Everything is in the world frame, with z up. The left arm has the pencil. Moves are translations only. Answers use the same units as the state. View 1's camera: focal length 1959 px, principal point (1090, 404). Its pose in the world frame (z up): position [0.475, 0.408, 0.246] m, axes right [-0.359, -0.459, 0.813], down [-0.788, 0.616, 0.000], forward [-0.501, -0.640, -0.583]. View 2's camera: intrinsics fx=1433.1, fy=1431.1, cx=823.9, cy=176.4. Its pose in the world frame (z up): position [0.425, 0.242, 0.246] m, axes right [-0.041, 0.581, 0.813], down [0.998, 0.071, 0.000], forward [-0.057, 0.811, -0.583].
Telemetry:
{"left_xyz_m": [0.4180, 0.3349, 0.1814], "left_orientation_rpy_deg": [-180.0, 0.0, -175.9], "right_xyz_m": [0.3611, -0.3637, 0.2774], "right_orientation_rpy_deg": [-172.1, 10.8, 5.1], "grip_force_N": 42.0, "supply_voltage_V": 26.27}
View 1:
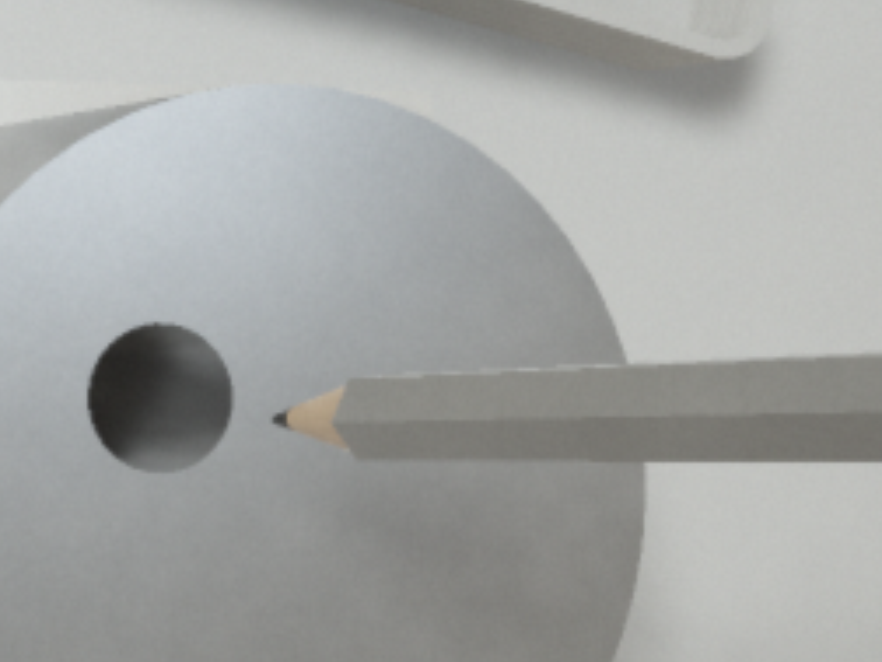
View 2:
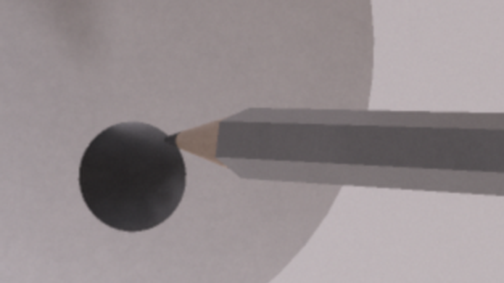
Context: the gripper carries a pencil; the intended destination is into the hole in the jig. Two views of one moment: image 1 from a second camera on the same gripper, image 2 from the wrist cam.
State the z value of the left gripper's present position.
0.1814 m
